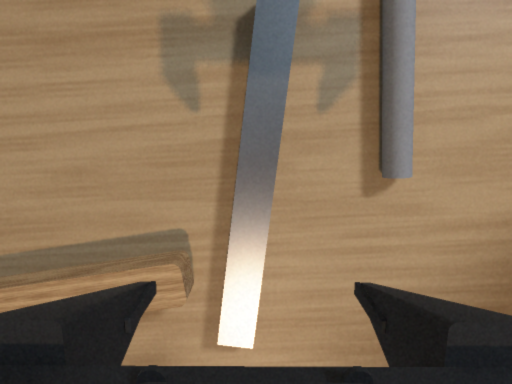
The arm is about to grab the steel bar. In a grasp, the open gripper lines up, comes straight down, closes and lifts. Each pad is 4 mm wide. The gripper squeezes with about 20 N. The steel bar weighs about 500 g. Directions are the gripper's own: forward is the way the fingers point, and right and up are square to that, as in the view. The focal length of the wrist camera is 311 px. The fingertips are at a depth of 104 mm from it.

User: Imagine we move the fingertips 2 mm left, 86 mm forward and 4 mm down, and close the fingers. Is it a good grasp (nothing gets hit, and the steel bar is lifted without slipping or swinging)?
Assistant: Yes.

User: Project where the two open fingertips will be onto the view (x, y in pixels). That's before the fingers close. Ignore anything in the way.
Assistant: (198, 226) and (306, 226)
